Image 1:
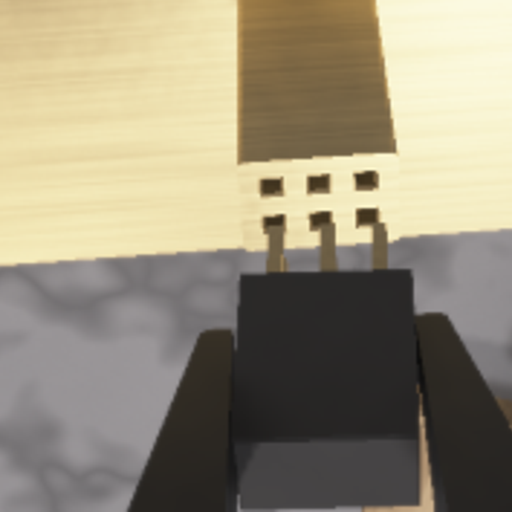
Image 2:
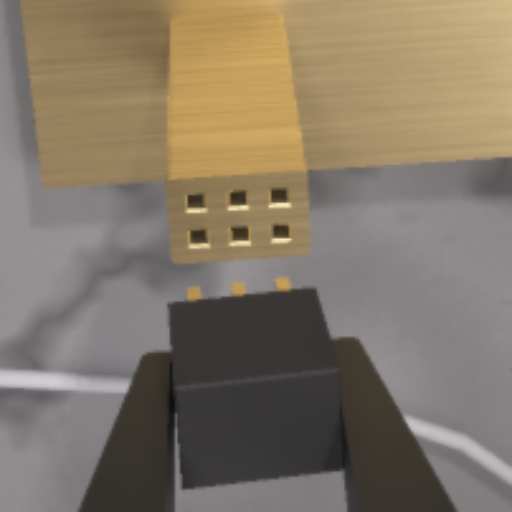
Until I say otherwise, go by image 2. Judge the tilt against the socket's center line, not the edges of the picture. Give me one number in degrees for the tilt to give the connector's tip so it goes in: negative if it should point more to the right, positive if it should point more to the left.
-3°
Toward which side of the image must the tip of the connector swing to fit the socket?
Right
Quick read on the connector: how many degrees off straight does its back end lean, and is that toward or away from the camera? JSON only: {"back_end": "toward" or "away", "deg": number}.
{"back_end": "toward", "deg": 10}
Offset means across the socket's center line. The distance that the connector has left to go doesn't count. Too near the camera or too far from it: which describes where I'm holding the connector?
Too far from it.
